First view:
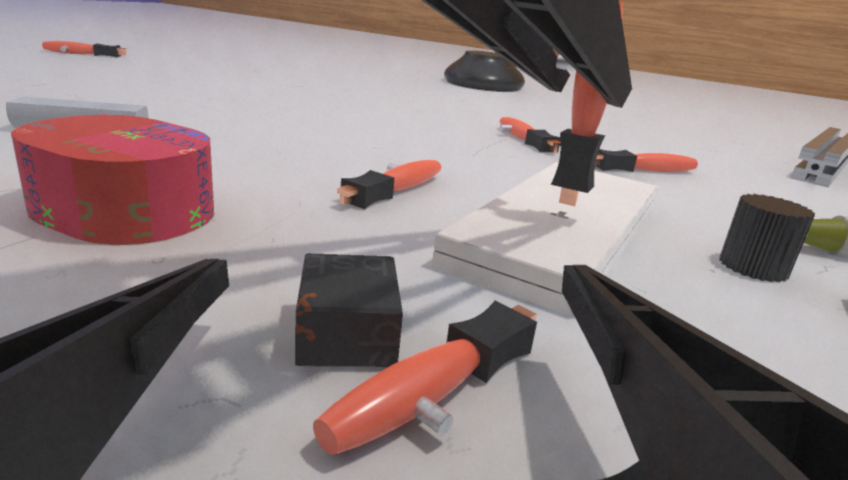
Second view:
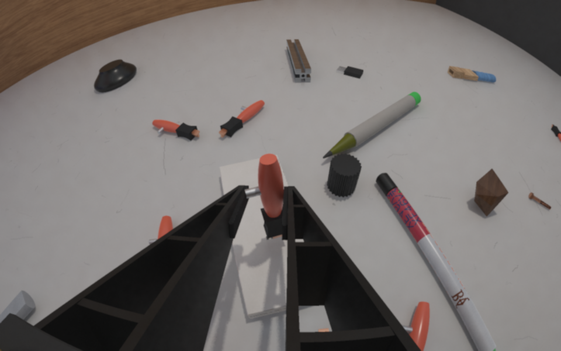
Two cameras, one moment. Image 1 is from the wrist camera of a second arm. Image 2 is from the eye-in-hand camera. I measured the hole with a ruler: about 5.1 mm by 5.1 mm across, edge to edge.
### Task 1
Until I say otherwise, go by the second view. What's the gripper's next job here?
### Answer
Shift the held piece 2.8 mm left and 2.7 mm to the far side. Then slide it straight in.
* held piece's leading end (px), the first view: [569, 202]
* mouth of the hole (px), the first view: [560, 214]
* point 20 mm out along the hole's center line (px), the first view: [575, 143]
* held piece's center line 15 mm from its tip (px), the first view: [580, 147]
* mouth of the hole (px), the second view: [270, 234]
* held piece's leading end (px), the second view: [276, 234]
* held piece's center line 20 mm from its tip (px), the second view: [273, 210]
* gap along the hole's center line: 4.9 mm
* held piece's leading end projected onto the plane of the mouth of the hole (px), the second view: [276, 238]
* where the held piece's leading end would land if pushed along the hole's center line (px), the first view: [565, 219]
